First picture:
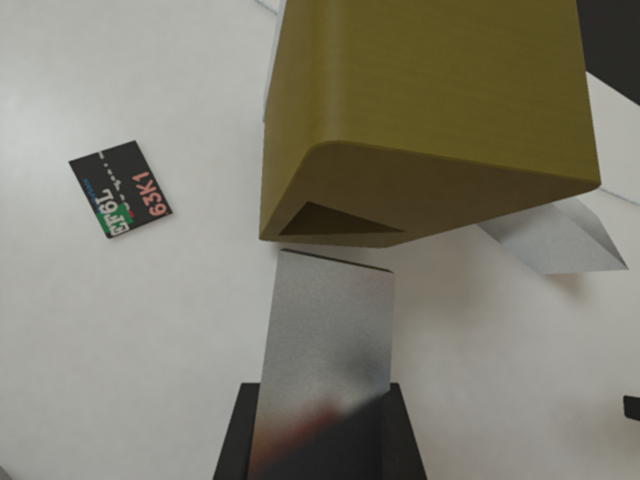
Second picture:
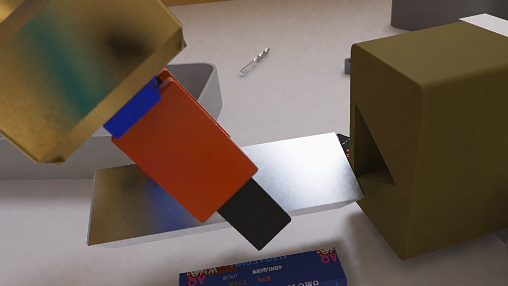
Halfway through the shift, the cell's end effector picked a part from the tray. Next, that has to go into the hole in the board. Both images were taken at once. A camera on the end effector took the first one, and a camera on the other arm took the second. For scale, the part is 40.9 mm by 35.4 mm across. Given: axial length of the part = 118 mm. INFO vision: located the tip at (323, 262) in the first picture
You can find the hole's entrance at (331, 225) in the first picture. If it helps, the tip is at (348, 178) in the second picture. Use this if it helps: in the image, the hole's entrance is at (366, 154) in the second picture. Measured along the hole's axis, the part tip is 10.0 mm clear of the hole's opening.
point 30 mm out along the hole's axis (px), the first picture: (330, 330)
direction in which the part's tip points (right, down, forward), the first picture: [0.10, -0.97, 0.22]
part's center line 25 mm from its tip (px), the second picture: (297, 187)
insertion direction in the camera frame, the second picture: [0.96, -0.23, 0.17]
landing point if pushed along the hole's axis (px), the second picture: (366, 173)
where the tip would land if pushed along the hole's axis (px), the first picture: (323, 232)

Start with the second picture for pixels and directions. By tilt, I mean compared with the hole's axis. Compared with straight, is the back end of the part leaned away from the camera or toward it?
Away from the camera

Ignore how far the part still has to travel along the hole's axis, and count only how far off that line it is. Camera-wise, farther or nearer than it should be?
Farther

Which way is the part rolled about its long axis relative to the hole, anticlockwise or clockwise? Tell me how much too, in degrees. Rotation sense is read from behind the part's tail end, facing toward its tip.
anticlockwise, 16.2°

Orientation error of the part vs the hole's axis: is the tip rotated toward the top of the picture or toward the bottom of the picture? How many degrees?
down, 4.9°

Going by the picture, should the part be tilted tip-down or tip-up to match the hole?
tip-up

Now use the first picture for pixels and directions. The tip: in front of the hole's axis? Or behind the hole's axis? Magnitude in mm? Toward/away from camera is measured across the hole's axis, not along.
behind, 10.3 mm
